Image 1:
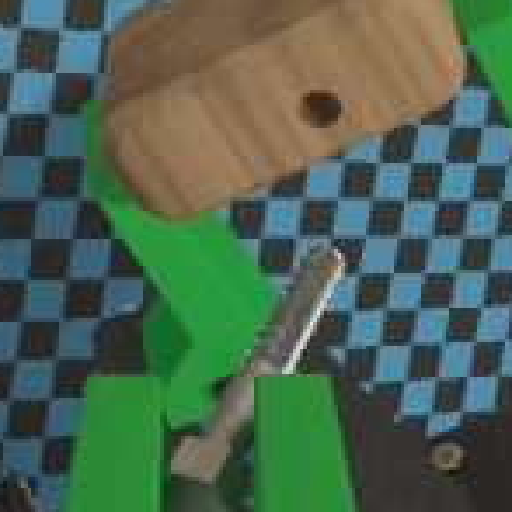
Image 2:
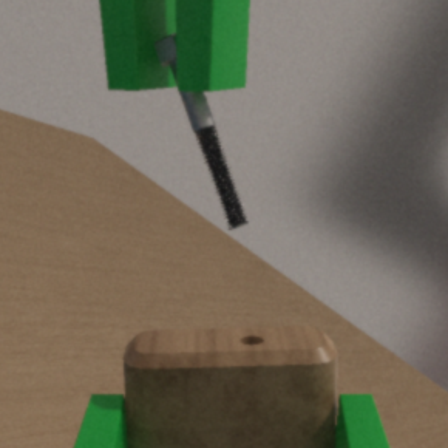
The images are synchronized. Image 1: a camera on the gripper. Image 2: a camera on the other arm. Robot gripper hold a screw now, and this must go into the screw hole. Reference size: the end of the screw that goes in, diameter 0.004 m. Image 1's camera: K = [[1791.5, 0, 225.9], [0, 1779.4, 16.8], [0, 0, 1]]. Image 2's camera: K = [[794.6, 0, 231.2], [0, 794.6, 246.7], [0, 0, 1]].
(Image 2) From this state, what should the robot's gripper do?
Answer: Tilt the screw's back end 19° right and 10° towards the camera, pivoting on its tip. Move the screw 1.9 mm right and 2.5 mm away from the camera. Then slide it straight in.
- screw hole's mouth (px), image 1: [319, 109]
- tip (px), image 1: [324, 261]
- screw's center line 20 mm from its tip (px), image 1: [247, 401]
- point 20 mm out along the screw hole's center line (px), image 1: [332, 228]
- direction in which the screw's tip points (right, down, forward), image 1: [0.35, -0.44, 0.83]
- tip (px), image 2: [239, 226]
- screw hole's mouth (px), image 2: [251, 340]
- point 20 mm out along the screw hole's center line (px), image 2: [250, 227]
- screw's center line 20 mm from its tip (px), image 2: [198, 110]
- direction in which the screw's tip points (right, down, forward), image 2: [0.33, 0.94, 0.07]
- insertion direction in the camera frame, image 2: [0.01, 0.97, 0.24]
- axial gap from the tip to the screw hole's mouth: 20.7 mm
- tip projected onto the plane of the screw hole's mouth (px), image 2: [240, 345]
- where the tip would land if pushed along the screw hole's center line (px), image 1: [312, 136]
